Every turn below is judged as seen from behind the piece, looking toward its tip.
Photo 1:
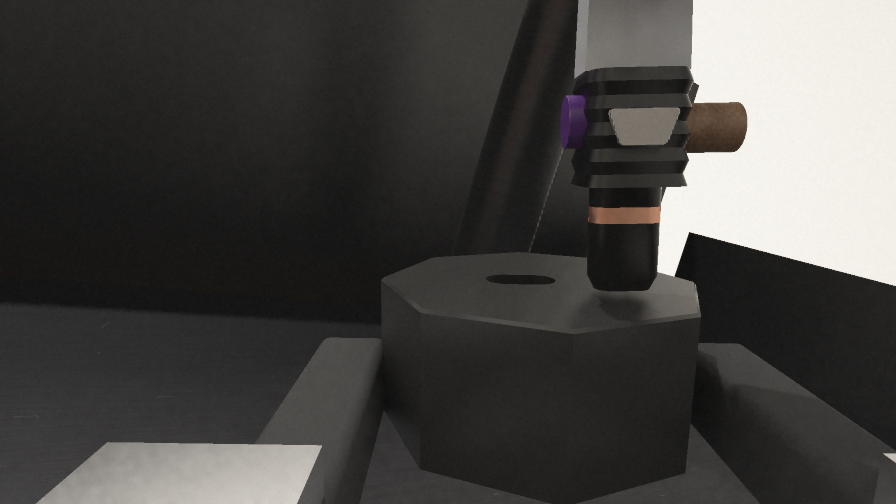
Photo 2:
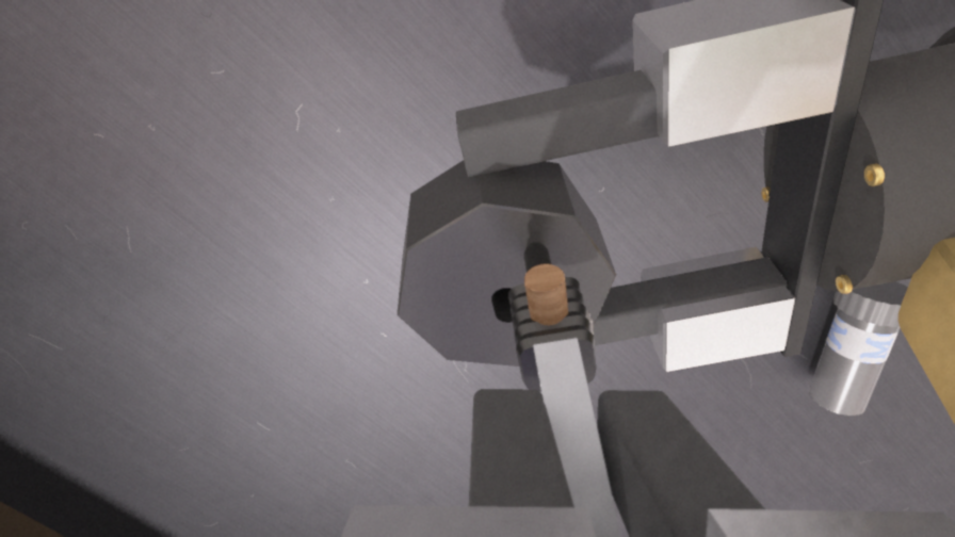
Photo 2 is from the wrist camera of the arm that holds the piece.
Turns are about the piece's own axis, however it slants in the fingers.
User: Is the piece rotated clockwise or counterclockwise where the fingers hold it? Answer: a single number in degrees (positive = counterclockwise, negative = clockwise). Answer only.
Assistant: 10
